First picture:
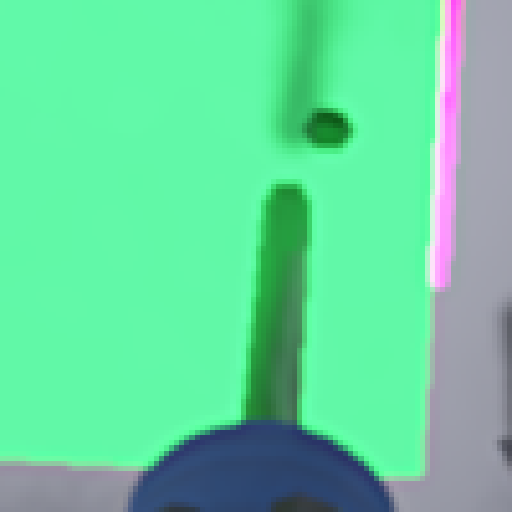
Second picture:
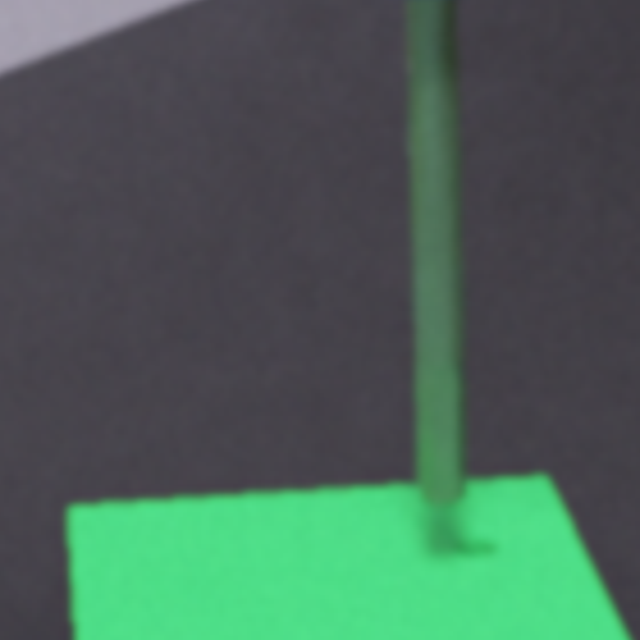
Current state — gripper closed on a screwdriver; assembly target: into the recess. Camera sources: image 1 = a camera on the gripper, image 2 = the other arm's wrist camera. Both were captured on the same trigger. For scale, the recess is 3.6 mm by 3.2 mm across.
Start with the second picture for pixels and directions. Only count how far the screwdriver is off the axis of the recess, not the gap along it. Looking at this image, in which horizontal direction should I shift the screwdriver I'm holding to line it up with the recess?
To the right.
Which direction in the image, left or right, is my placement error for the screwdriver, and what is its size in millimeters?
Left, 2.1 mm
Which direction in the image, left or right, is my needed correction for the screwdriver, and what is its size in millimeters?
Right, 2.1 mm
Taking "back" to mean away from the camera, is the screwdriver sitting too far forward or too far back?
too far forward
